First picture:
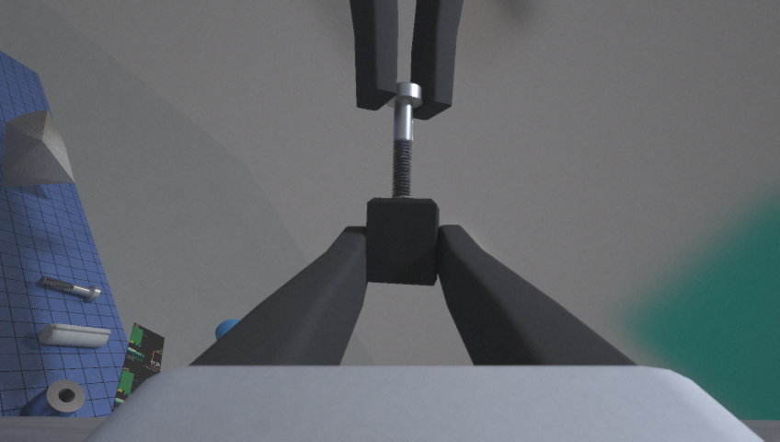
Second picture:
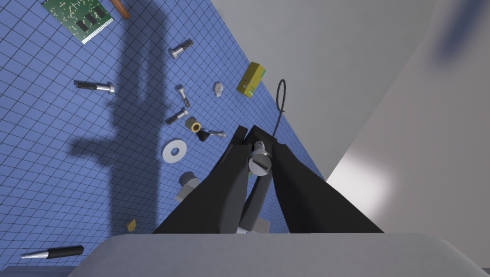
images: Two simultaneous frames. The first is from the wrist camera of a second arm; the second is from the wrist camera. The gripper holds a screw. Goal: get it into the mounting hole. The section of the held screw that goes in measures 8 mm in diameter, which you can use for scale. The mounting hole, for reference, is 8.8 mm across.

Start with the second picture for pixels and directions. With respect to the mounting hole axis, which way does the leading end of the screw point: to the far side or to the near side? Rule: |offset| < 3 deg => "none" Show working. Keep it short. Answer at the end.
If it were straight, the screw would be seen about 15° from end-on
It's seen about 15° from end-on
Its rear end leans 15 - 15 = 0°
Answer: none

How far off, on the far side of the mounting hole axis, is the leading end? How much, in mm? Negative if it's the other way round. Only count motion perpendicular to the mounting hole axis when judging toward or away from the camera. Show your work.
The second picture: leading end at [259, 145], mounting hole at [256, 149]
The first picture: leading end at [401, 198], mounting hole at [399, 201]
Let g be the gap along the axis, d the offset away from the second picture's camera, and s the offset to the right in the second picture
s ≈ 2.2 mm
In the second picture it looks -2.7 mm out along the axis: 0.27 g + 0.96 d - 0.02 s = -2.7
In the first picture it looks 1.1 mm out along the axis: 0.99 g + 0.09 d - 0.05 s = 1.1
Solving: g = 1.5 mm, d = -3.2 mm
Answer: -3.2
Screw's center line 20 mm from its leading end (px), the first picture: [402, 148]
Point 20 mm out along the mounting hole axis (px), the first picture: [401, 150]
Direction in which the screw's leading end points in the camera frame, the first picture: [-0.03, 1.00, -0.05]
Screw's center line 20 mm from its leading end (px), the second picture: [259, 152]
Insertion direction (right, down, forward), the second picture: [0.04, -0.23, 0.97]
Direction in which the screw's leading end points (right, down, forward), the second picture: [0.05, -0.22, 0.97]
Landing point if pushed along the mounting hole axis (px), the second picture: [259, 145]
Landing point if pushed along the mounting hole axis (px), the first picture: [401, 202]
